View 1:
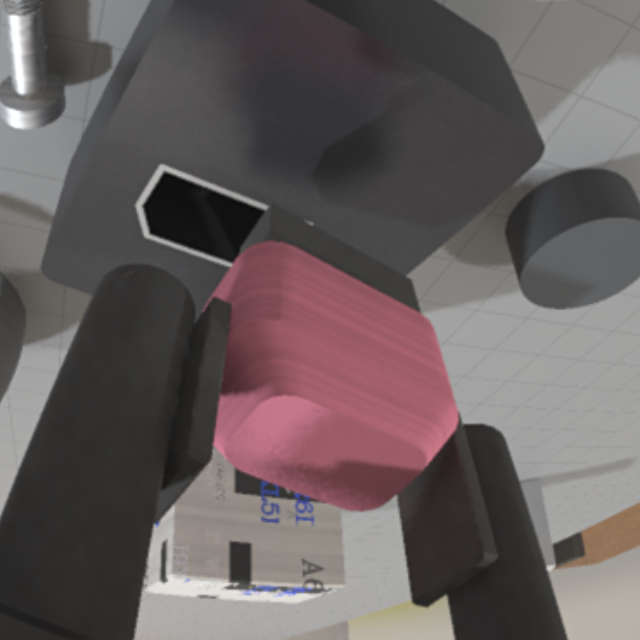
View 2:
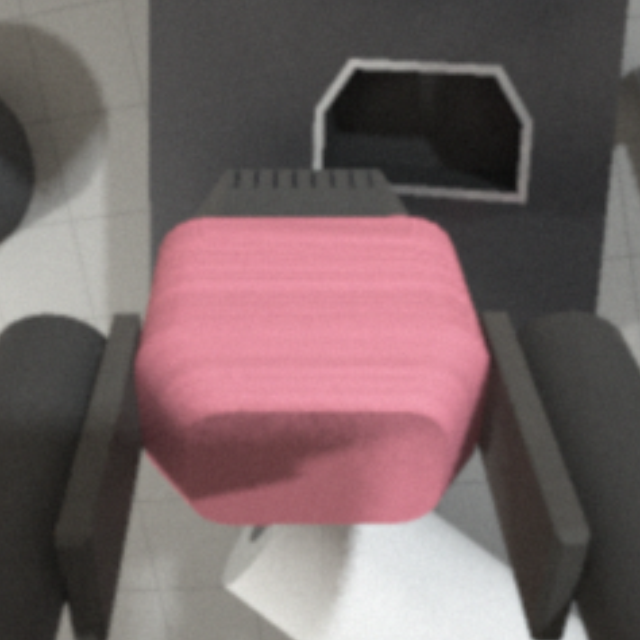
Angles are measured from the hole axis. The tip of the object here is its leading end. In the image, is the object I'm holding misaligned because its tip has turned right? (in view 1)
Yes
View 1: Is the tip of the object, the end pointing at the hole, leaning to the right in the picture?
Yes
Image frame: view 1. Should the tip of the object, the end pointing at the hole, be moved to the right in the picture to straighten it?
No
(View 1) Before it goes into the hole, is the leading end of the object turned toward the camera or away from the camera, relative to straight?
away
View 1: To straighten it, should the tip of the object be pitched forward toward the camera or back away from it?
The tip should be pitched forward toward the camera.
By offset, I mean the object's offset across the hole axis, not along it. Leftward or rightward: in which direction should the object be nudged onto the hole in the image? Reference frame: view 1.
Leftward
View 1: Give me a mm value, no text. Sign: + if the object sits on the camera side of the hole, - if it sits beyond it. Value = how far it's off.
2
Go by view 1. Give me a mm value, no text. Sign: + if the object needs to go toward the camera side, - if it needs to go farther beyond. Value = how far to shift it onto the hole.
-2
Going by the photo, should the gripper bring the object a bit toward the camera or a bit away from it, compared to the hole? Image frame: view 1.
A bit away from the camera, 2 mm.
